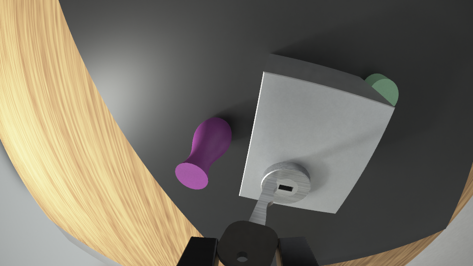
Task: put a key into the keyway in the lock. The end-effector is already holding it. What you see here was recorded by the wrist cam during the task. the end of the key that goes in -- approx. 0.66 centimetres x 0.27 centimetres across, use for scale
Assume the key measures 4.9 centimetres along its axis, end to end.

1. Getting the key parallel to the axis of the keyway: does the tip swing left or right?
Left

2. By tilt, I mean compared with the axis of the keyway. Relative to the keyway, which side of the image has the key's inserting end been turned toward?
Right

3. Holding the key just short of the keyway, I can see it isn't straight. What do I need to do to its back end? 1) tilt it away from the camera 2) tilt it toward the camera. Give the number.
1

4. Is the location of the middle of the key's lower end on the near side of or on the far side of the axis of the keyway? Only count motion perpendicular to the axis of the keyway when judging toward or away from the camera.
Near side

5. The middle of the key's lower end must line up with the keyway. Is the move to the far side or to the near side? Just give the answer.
Far side

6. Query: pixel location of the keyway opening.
(285, 188)

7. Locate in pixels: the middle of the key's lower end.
(275, 179)

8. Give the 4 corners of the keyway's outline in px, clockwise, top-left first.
(279, 184), (293, 187), (291, 191), (278, 188)

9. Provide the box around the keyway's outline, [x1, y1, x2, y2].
[278, 184, 293, 191]

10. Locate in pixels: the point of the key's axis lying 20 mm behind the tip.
(263, 208)

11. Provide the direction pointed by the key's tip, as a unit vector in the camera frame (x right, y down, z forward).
[0.37, -0.41, 0.83]

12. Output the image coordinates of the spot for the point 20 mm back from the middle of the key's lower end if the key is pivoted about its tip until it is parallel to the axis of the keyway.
(271, 212)
